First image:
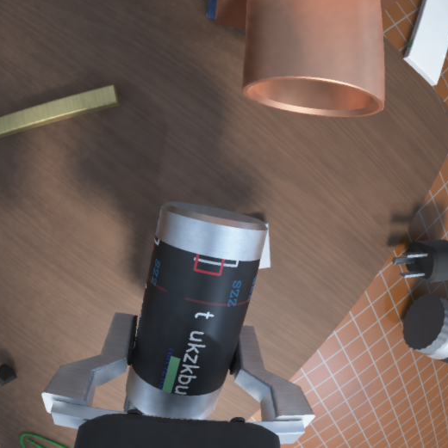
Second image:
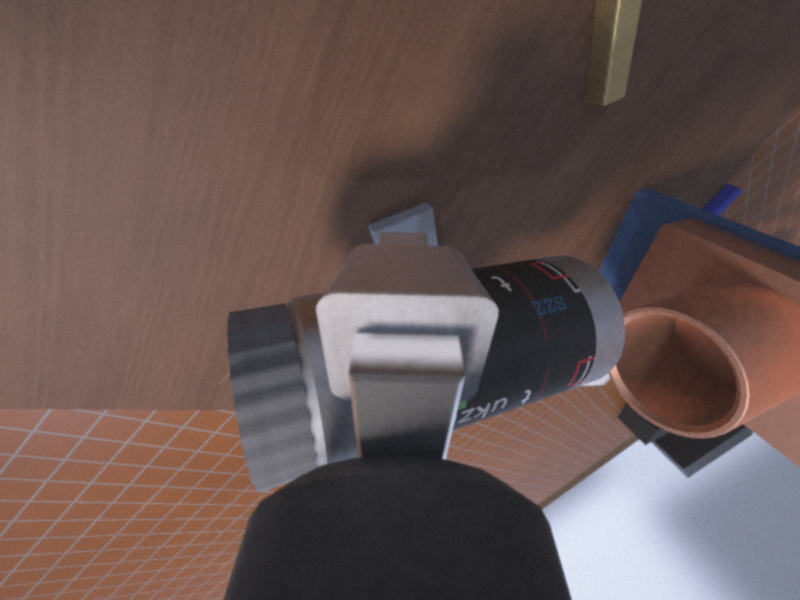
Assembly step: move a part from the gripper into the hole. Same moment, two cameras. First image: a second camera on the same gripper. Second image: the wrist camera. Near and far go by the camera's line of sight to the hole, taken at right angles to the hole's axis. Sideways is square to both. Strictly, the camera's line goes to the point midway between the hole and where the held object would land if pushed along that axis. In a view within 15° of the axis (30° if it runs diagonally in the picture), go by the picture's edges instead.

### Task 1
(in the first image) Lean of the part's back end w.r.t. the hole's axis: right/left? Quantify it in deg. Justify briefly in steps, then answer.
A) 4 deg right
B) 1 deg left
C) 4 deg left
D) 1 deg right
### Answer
Leading end at [215, 211]
50 mm back along its center line: [189, 328]
If it were straight, that would be at [197, 329]
The difference has a component of 8.0 px left
At about 2.35 px/mm, that's 8.0 / 2.35 = 3.4 mm
Its back end leans asin(3.4 / 50) = 4° that way, so its leading end points right
Final answer: C
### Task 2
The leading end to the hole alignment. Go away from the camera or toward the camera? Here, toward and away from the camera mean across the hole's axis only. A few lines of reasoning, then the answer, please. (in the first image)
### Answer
The first image: leading end at [215, 211], hole at [313, 100]
The second image: leading end at [566, 318], hole at [662, 370]
Let g be the gap along the axis, d the offset away from the first image's camera, and s the offset to the right in the first image
s ≈ -32.0 mm
In the first image it looks 45.3 mm out along the axis: 0.97 g + 0.24 d + 0.03 s = 45.3
In the second image it looks -25.6 mm across the axis (down is positive): -0.8 d + 0.59 s = -25.6
Solving: g = 45.6 mm, d = 8.4 mm
Final answer: toward
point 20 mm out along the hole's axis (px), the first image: [308, 155]
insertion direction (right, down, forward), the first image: [0.11, -0.98, -0.14]
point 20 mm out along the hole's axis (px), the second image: [625, 385]
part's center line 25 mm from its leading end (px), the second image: [506, 333]
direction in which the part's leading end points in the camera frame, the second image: [0.92, -0.17, 0.35]
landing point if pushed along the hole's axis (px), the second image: [660, 289]
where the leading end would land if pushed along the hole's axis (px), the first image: [228, 95]
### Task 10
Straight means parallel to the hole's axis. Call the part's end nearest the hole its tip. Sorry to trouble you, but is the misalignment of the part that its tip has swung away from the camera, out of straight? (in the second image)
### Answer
Yes
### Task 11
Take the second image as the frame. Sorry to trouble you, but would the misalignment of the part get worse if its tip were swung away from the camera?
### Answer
Yes
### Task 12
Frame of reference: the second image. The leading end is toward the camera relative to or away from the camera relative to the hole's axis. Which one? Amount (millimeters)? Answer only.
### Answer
toward, 17.4 mm
